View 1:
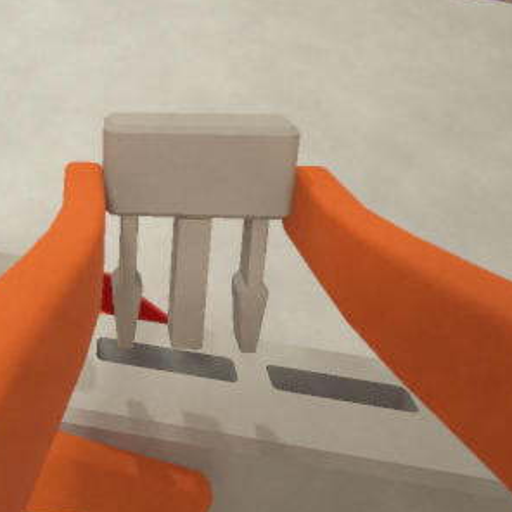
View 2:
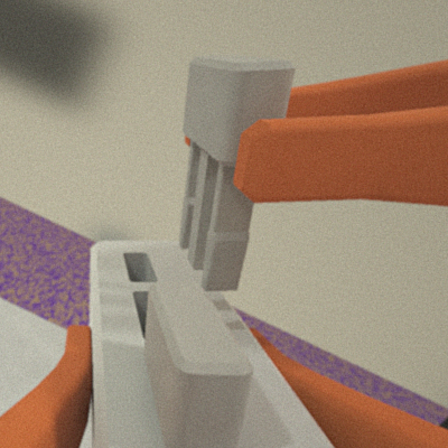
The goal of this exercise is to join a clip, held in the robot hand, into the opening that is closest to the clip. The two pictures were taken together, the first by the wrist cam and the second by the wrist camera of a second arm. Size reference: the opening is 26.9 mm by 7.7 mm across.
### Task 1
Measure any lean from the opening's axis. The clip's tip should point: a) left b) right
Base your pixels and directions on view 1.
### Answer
a
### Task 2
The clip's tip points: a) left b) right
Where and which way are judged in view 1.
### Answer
b
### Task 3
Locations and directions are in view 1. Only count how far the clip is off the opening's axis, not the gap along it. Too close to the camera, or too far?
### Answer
Too close.
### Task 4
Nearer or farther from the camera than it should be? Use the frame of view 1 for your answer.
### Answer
nearer
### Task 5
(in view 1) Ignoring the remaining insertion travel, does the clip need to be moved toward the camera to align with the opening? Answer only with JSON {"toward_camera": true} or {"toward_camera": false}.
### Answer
{"toward_camera": false}
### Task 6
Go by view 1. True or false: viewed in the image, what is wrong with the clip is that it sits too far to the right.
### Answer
True
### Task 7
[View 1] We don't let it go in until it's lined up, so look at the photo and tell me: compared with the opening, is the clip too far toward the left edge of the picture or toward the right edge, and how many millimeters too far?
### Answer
Toward the right edge, 2 mm
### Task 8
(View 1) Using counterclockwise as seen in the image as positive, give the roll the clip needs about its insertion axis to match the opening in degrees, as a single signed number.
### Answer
-2.5
